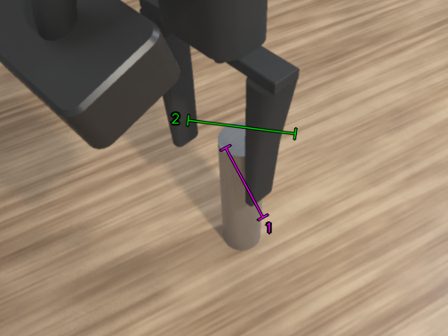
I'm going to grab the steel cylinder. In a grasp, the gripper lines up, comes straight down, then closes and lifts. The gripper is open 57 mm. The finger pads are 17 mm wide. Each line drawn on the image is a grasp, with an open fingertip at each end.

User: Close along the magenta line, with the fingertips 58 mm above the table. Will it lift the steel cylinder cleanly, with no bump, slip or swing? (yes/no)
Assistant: yes
